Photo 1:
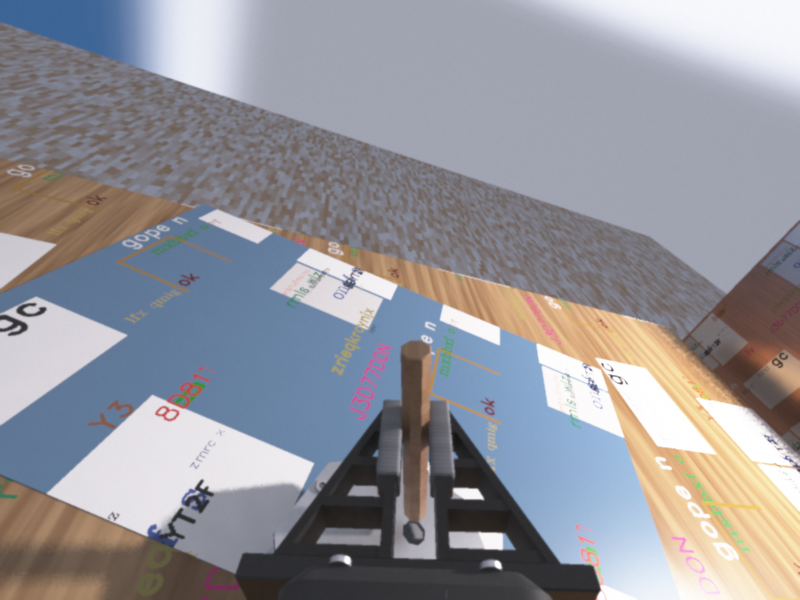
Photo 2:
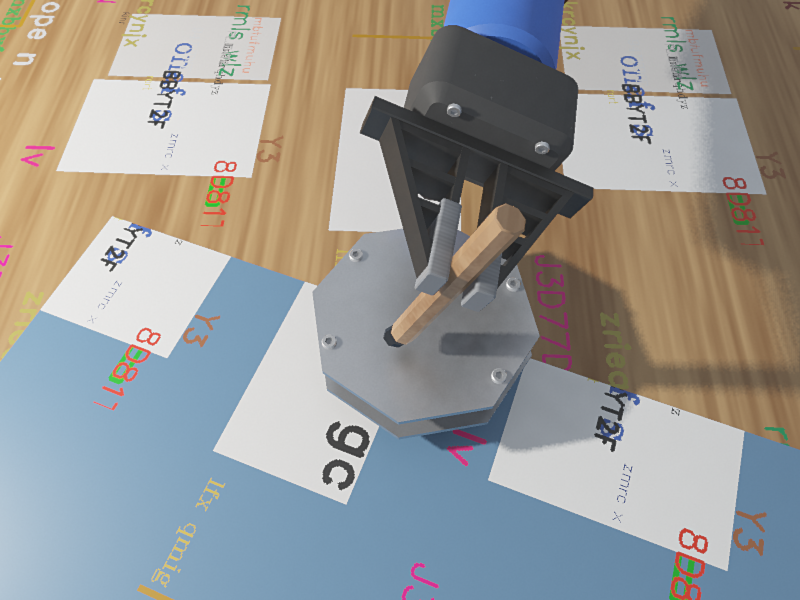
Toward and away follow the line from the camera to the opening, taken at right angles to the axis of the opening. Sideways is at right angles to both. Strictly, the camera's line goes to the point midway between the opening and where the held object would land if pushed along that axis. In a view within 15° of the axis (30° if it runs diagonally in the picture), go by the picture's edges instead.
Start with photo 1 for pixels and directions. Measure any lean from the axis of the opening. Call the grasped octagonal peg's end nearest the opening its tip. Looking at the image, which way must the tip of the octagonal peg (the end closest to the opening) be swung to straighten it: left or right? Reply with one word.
left
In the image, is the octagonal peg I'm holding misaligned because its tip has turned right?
Yes
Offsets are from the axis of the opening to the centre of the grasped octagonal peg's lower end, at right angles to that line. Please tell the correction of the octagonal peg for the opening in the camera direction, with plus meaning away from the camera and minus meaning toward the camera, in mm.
-1.0 mm
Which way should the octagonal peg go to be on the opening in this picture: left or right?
right
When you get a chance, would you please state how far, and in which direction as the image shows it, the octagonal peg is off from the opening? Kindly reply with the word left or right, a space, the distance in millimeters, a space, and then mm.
left 4.8 mm
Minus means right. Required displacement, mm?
-4.8 mm
